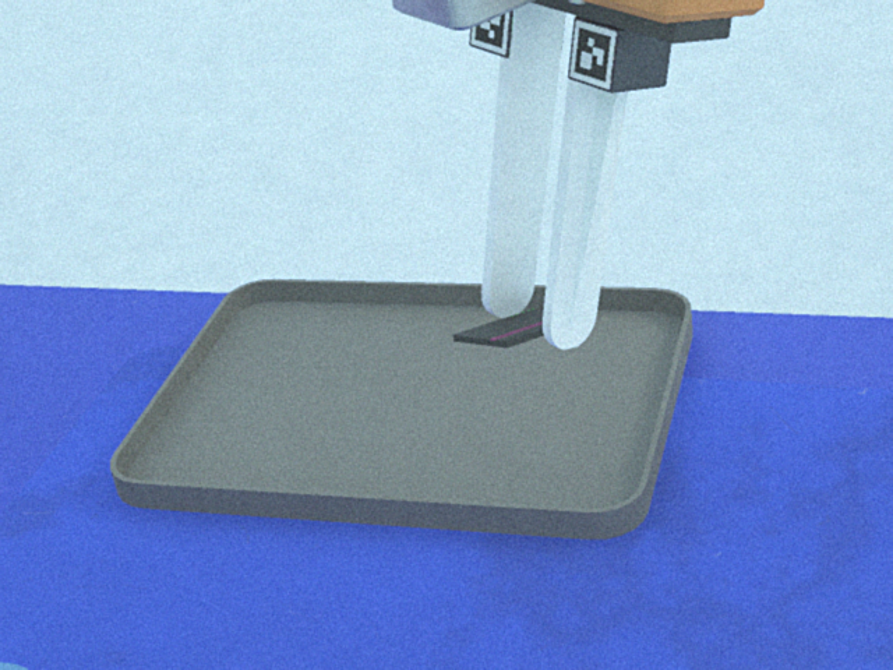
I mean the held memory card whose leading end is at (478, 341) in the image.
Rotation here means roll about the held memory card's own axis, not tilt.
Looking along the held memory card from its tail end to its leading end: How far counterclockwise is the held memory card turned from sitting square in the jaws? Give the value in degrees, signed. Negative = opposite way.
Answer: -16
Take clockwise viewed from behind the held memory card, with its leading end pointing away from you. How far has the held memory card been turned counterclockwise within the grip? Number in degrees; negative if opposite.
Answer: -16
